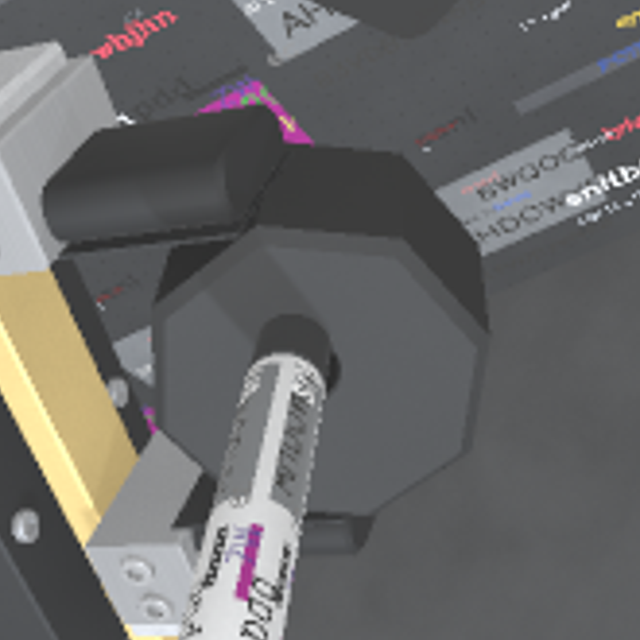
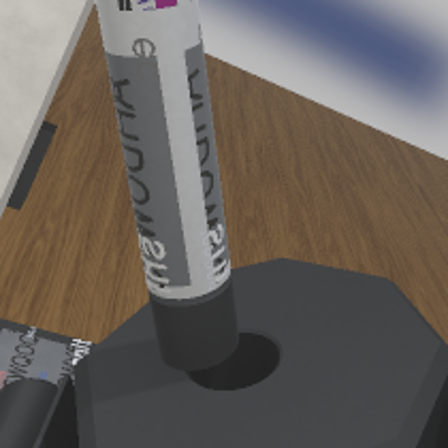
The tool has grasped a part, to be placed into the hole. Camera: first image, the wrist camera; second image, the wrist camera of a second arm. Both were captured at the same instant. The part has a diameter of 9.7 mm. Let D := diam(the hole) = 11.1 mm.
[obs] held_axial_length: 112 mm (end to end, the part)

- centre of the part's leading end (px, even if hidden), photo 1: [294, 342]
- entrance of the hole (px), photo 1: [297, 370]
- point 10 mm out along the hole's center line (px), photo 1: [292, 411]
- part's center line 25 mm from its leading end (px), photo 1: [270, 452]
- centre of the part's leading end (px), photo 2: [200, 349]
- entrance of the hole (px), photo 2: [234, 357]
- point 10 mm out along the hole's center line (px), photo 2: [227, 287]
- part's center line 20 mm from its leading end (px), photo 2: [179, 208]
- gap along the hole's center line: 0 mm
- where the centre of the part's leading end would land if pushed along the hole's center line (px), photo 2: [201, 352]
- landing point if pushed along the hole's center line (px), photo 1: [295, 340]
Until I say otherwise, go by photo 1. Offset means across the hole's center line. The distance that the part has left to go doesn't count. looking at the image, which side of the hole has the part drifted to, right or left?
left
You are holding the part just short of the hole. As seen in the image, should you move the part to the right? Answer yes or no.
Yes
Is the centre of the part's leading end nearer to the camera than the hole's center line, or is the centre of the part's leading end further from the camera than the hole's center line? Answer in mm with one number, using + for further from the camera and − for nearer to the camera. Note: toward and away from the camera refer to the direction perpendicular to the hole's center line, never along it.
-4
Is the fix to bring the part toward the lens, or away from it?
Away from the lens, 4 mm.
